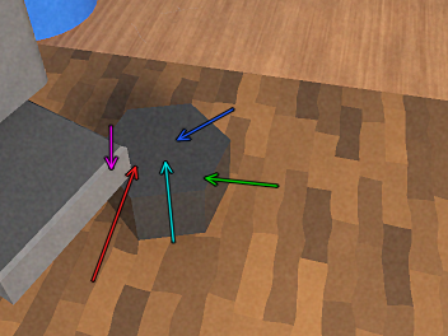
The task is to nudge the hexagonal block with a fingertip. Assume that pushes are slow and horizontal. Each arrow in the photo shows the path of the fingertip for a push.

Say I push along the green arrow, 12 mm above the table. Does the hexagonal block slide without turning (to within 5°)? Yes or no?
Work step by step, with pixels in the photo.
The push goes from (277, 186) to (206, 178).
In the photo, it goes mostly left.
The center of mass is at (165, 169).
The push's line passes through the center of mass.
Pushing left, through the center of mass, slides it with almost no turn.
Answer: Yes
